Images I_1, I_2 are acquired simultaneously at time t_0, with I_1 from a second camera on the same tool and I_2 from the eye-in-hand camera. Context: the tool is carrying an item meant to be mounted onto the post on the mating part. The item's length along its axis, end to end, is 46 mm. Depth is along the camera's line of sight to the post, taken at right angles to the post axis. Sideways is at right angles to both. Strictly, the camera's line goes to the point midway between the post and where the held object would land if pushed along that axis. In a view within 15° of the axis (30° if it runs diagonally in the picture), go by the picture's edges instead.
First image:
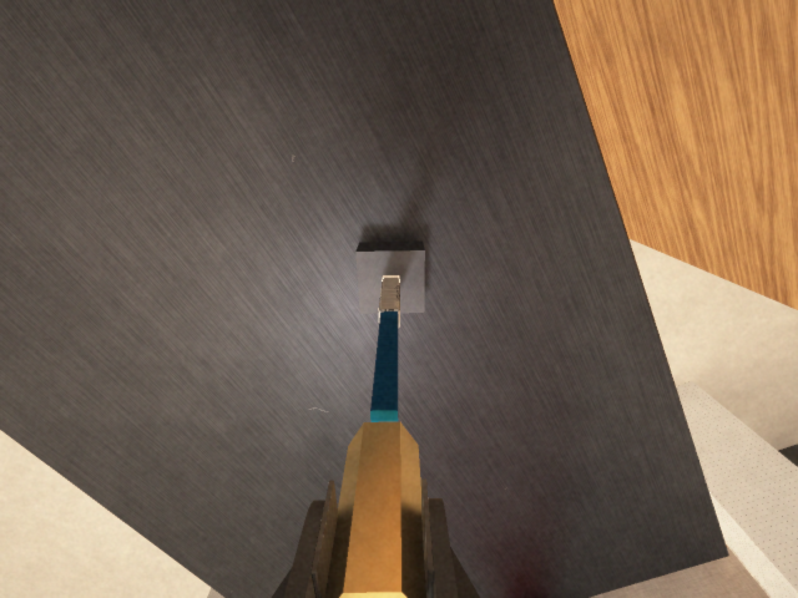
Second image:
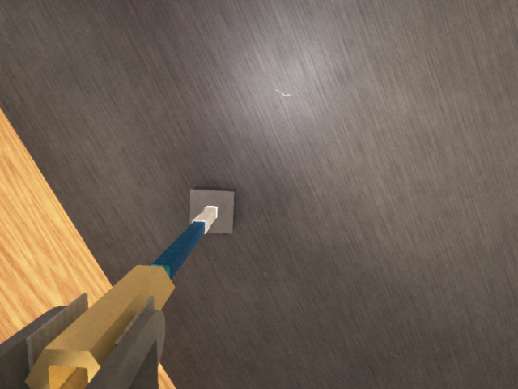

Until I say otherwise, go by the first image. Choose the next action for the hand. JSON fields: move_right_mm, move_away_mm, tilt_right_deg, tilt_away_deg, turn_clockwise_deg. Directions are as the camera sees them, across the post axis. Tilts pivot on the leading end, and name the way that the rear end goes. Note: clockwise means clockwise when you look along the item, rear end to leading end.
{"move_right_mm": 0.0, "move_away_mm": 0.0, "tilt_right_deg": 0, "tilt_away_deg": 0, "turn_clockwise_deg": 0}
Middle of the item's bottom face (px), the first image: [383, 444]
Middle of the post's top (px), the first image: [384, 421]
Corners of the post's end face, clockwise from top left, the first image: [370, 410], [397, 410], [398, 431], [371, 432]
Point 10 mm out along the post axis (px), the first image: [383, 443]
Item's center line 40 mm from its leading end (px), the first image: [376, 587]
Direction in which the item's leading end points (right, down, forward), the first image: [0.00, -0.40, 0.91]
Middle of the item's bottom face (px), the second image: [150, 285]
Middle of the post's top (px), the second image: [160, 273]
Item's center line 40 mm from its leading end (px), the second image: [85, 363]
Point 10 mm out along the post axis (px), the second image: [150, 284]
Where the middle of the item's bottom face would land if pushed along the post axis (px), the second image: [160, 273]
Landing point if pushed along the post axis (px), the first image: [384, 421]
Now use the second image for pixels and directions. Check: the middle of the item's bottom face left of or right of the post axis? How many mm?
0.0 mm
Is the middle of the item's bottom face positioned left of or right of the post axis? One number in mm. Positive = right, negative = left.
0.0
